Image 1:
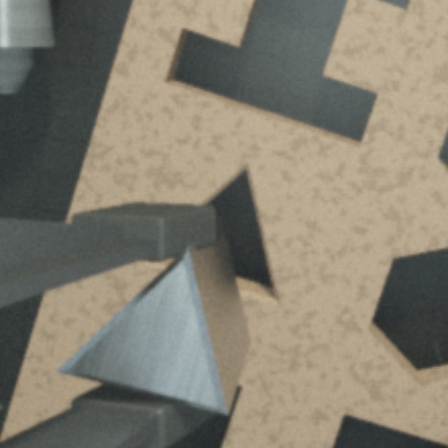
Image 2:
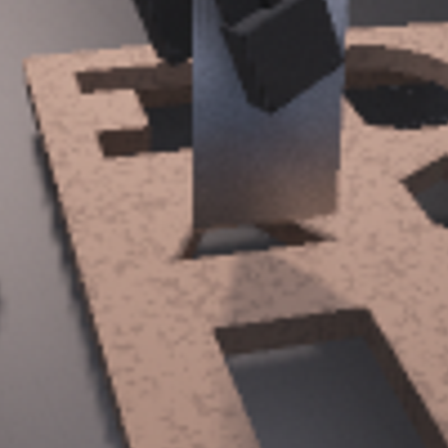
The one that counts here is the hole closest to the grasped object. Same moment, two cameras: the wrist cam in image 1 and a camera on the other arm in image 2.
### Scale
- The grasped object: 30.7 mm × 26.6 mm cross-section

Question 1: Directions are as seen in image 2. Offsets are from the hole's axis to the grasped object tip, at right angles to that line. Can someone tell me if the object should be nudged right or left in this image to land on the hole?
It should be nudged left.
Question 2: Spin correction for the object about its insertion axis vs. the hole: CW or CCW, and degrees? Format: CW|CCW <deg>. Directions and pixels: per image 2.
CW 2
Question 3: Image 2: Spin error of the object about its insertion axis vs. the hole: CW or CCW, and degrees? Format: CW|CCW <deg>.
CCW 2
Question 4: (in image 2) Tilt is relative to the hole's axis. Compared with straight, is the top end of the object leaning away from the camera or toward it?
Away
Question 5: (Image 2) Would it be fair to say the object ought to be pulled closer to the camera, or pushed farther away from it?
pushed
